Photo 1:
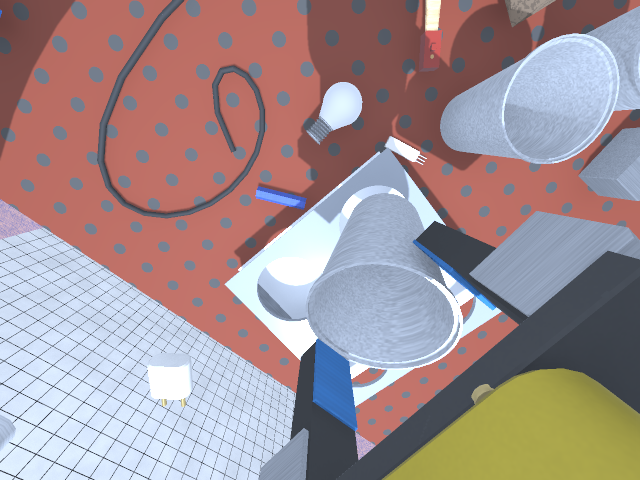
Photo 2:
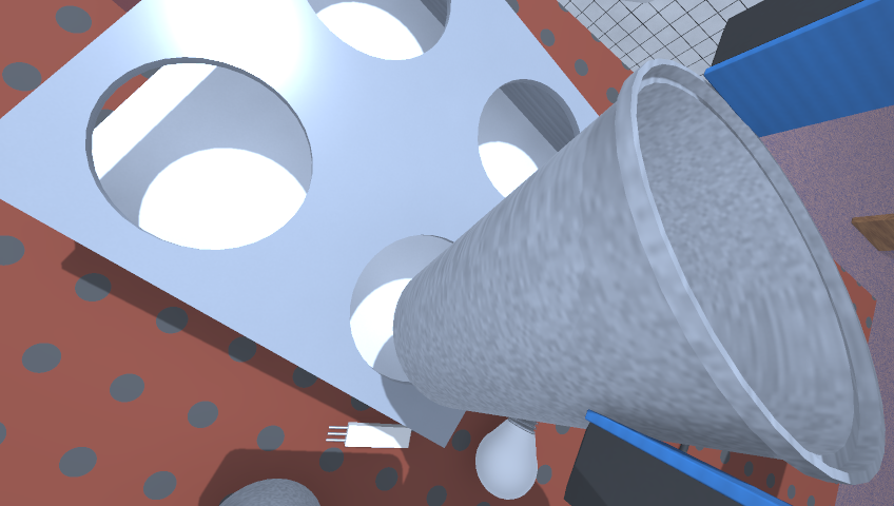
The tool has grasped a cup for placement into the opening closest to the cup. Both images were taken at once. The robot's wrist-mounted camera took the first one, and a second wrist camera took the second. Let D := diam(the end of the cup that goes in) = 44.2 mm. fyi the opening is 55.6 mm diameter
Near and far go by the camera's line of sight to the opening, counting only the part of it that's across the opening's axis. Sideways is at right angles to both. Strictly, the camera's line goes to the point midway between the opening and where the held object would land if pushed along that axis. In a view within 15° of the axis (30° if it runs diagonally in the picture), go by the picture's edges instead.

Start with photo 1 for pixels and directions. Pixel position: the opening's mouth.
(376, 223)
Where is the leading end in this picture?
(383, 225)
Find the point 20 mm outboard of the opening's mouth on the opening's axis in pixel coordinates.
(382, 229)
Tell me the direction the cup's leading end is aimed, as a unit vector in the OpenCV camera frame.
[0.22, -0.51, 0.83]
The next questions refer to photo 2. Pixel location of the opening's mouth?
(426, 309)
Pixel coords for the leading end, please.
(458, 331)
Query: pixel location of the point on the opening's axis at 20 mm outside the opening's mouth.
(449, 318)
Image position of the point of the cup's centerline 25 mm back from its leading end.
(511, 315)
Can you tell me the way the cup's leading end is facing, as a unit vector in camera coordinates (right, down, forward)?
[-0.52, 0.34, 0.79]
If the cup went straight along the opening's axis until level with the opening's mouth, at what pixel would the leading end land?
(429, 318)
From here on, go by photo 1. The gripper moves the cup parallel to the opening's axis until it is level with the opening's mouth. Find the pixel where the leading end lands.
(376, 218)
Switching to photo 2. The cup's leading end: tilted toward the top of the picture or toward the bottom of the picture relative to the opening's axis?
down
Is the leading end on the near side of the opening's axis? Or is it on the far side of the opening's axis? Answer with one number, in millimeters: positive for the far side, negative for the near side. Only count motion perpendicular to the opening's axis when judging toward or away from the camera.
+2.6
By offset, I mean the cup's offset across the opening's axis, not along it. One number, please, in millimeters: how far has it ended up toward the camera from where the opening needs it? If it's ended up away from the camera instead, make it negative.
-2.6 mm
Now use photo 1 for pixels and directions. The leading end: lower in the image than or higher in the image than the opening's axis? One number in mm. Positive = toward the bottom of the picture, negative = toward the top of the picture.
-3.7
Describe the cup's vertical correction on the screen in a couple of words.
Move it down
